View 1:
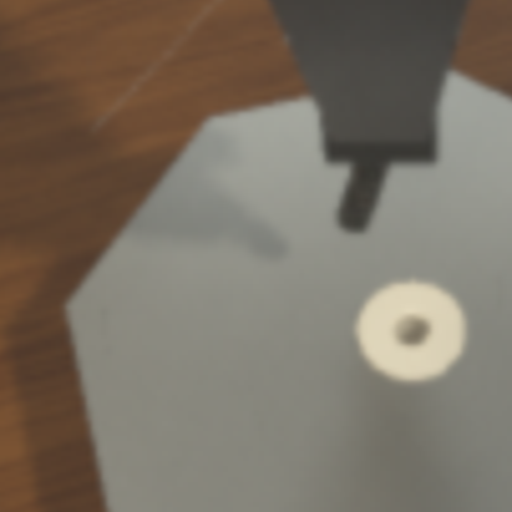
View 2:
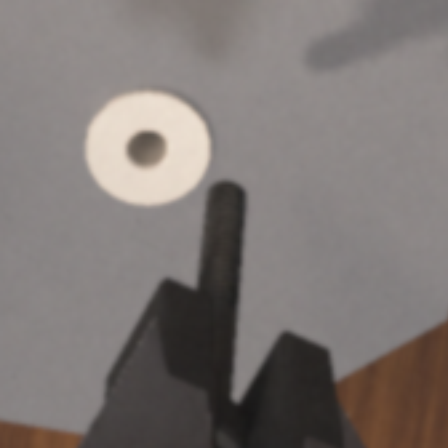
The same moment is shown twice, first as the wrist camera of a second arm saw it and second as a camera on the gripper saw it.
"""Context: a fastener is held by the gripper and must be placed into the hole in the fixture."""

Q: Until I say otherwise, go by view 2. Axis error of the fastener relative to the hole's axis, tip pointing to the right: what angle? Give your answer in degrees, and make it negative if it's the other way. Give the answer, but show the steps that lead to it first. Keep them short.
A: Tip at [226, 194]
20 mm back along its center line: [215, 323]
If it were straight, that would be at [236, 294]
The difference has a component of 22.3 px to the left
At about 9.4 px/mm, that's 22.3 / 9.4 = 2.4 mm
Its tail end leans asin(2.4 / 20) = 7° that way, so its tip points to the right
Answer: 7
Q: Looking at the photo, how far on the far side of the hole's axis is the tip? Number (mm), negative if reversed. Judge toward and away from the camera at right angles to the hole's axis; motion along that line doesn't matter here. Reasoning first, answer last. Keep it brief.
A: View 2: tip at [226, 194], hole at [148, 149]
View 1: tip at [352, 219], hole at [411, 329]
Let g be the gap along the axis, d the offset away from view 2's camera, and s the offset to the right in view 2
s ≈ 9.6 mm
In view 2 it looks 5.2 mm out along the axis: 0.48 g + 0.87 d - 0.04 s = 5.2
In view 1 it looks -8.3 mm across the axis (right is positive): 0.88 d - 0.48 s = -8.3
Solving: g = 19.2 mm, d = -4.2 mm
Answer: -4.2
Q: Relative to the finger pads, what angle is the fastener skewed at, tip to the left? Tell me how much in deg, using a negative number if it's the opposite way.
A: 1
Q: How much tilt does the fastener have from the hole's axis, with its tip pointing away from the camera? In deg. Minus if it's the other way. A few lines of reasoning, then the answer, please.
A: If it were straight, the fastener would be seen about 31° from end-on
It's seen about 42° from end-on
Its tail end leans 42 - 31 = 11° further from the camera, so its tip points nearer to the camera
Answer: -11
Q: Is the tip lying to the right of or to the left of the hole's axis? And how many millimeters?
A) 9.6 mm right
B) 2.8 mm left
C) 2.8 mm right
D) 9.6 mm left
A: A
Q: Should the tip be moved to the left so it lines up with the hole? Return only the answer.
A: Yes
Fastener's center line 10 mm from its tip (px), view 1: [366, 179]
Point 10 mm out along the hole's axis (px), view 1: [411, 294]
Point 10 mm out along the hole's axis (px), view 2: [147, 189]
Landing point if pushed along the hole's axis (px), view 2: [219, 117]
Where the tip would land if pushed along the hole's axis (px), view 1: [357, 292]
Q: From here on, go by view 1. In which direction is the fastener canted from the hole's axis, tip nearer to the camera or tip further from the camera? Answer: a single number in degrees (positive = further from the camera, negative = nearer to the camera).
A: 1
